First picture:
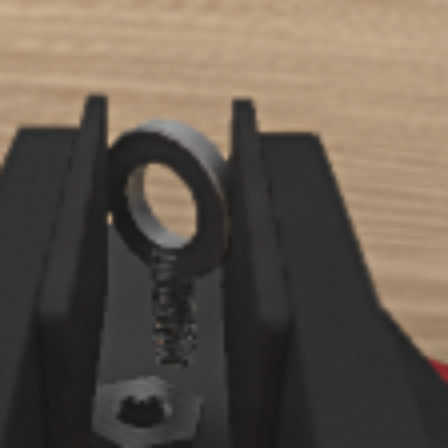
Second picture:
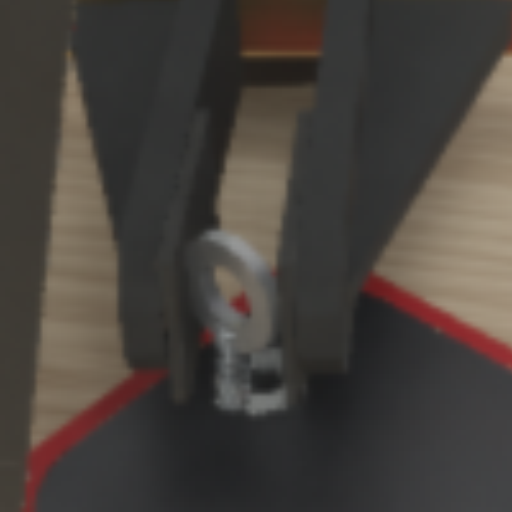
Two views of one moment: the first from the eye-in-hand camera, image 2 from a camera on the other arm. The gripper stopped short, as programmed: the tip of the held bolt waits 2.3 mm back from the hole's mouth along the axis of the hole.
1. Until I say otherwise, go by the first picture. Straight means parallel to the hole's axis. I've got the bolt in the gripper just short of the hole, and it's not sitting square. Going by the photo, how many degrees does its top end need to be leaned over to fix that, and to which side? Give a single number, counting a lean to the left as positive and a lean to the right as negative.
-4°
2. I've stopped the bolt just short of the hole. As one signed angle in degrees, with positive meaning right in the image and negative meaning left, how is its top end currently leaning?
-4°
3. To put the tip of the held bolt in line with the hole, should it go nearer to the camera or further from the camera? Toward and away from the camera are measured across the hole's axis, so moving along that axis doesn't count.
nearer
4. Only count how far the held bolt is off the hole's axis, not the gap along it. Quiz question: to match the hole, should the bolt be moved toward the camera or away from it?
Toward it
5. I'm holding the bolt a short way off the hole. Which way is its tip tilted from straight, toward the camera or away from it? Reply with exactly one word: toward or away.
away
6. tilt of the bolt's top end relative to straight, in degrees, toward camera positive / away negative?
+3°
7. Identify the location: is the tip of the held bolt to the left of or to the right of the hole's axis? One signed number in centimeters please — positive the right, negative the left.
+0.30
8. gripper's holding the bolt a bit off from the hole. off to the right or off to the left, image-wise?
to the right
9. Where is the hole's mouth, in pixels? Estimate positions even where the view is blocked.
(142, 410)
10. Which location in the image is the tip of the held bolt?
(175, 356)
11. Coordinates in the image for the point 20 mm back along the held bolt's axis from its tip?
(167, 164)
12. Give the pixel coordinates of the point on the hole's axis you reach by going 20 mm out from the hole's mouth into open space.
(145, 209)
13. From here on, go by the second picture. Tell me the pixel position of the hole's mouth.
(264, 380)
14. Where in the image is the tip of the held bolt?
(233, 401)
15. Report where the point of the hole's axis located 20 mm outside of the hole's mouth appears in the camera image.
(252, 254)
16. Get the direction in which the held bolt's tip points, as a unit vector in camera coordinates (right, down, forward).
[0.01, 0.72, 0.69]
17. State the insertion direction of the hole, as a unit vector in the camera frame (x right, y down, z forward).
[0.08, 0.69, 0.72]
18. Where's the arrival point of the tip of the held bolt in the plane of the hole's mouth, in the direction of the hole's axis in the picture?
(235, 414)
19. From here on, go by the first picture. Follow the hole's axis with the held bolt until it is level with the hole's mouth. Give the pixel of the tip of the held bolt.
(175, 376)
